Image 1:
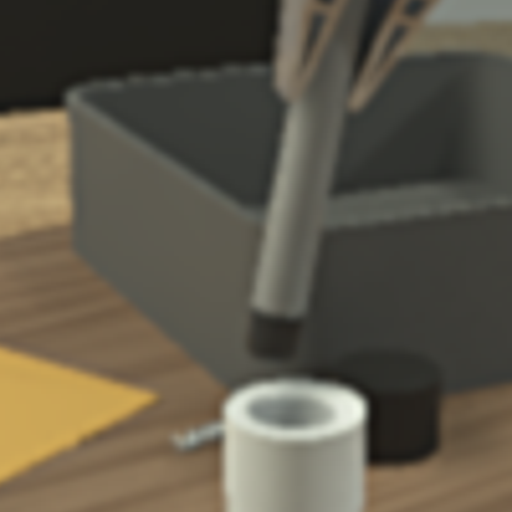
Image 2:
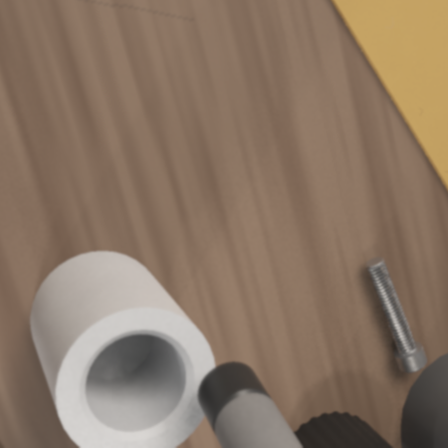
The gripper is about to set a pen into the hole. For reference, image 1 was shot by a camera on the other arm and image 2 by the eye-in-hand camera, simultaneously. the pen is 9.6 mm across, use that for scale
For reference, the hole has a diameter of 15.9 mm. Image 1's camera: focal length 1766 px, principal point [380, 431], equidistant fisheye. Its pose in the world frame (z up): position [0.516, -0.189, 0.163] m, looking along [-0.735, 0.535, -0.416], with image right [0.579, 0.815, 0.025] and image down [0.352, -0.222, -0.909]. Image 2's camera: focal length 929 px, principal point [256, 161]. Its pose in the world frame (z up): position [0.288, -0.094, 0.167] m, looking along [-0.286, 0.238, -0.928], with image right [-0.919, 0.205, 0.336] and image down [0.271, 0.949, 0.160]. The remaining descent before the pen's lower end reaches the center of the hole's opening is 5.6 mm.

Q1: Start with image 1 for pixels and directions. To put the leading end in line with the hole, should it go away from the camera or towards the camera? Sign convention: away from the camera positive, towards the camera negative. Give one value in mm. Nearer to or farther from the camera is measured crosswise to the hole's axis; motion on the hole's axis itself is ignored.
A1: -11.4
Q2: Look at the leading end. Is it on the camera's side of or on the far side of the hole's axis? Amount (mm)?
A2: Far side, 11.4 mm
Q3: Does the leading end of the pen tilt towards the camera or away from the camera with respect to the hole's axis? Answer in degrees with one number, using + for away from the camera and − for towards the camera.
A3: -5
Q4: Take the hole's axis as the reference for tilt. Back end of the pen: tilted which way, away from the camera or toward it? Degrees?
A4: Away from the camera, 5°
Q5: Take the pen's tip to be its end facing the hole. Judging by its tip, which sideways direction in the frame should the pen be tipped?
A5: Right
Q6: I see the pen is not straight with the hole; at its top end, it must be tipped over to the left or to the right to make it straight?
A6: It must be tipped to the left.
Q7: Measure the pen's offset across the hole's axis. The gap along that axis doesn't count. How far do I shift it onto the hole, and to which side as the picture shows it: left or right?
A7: 4.7 mm to the right
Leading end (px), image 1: [269, 356]
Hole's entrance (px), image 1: [295, 408]
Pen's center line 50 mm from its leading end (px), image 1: [321, 91]
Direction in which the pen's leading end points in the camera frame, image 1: [-0.20, 0.93, 0.31]
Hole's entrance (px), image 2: [138, 385]
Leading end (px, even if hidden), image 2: [225, 385]
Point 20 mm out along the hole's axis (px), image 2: [170, 443]
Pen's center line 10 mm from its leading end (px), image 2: [248, 424]
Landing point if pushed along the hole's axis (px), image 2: [214, 371]
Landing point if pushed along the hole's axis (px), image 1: [269, 384]
